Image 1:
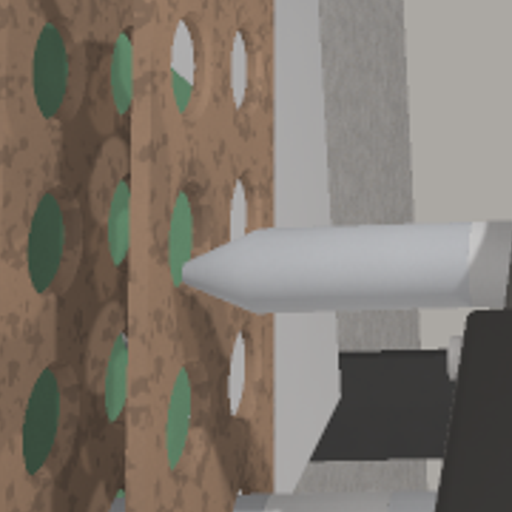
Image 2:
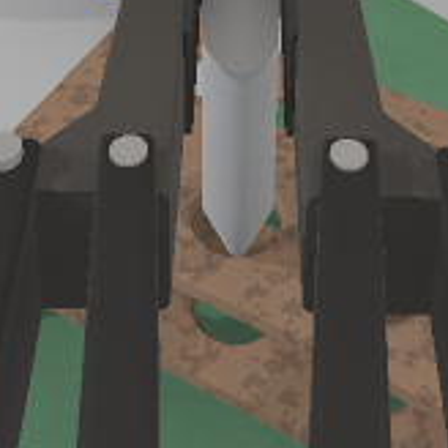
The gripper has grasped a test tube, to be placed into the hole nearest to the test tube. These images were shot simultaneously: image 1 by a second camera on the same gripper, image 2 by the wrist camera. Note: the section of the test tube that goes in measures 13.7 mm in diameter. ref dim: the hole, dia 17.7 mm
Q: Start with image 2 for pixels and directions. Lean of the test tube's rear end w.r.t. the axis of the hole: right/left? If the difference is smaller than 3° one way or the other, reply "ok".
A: ok
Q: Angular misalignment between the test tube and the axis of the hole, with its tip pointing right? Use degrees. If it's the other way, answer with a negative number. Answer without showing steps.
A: 0
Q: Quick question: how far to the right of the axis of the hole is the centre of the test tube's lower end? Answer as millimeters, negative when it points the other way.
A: 0
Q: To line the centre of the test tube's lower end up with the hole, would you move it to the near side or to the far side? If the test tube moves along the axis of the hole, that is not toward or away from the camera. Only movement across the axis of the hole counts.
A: far side
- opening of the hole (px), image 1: [191, 238]
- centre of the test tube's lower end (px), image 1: [185, 272]
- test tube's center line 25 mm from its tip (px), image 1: [334, 268]
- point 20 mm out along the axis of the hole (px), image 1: [304, 235]
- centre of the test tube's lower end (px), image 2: [237, 248]
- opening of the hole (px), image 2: [237, 215]
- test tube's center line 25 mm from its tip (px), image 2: [238, 147]
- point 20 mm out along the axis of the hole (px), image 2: [239, 138]
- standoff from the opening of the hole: 2 mm
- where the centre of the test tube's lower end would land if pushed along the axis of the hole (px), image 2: [236, 258]
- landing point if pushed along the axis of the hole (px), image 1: [170, 273]
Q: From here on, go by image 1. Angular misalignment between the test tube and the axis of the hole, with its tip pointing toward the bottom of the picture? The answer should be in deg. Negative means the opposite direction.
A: 0
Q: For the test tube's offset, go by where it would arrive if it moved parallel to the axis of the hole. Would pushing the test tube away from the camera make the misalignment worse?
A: No
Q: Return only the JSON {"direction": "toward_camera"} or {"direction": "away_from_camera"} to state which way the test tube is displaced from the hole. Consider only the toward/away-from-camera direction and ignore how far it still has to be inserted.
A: {"direction": "toward_camera"}
